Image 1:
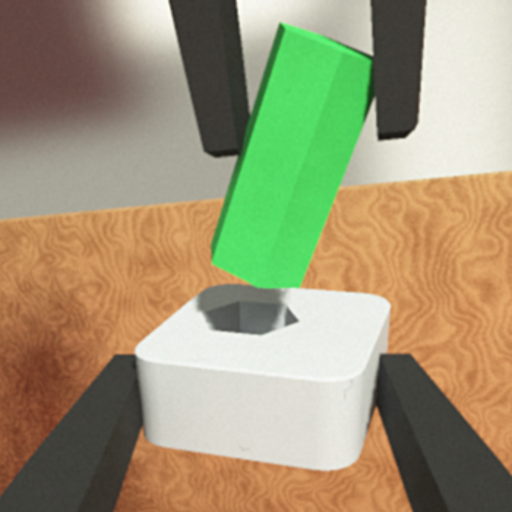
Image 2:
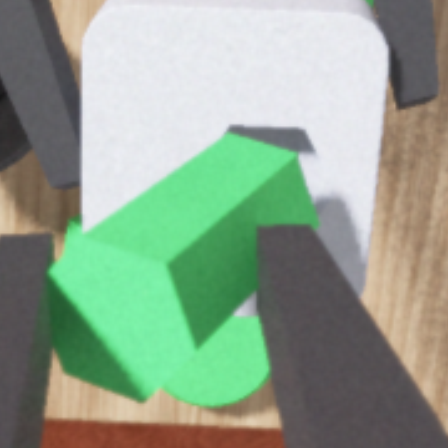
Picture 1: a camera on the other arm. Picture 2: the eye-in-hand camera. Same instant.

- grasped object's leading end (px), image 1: x=254, y=265
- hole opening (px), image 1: x=249, y=317
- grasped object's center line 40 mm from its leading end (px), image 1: x=316, y=89
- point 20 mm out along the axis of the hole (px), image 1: x=248, y=235
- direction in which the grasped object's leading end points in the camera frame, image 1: [-0.31, 0.81, 0.50]
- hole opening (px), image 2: x=263, y=187
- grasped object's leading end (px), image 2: x=250, y=203
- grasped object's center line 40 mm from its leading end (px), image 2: x=142, y=295
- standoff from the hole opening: 13.5 mm
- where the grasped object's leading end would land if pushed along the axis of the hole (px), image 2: x=252, y=177
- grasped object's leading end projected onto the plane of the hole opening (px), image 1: x=255, y=320
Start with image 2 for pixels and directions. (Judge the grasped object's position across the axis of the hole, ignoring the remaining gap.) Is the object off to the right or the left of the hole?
It's off to the left.
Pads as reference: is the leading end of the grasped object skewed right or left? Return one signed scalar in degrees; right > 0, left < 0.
26
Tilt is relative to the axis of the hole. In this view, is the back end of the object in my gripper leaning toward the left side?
Yes
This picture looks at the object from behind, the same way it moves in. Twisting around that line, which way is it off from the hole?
Clockwise.
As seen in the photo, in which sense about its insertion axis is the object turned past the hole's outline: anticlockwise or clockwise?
clockwise
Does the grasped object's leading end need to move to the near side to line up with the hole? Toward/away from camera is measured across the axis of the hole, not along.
no
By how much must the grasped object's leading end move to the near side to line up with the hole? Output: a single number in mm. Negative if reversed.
-1.8
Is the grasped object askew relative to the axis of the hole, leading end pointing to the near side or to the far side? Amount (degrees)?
near side, 1°
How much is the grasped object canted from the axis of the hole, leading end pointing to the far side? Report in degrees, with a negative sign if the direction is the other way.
-1
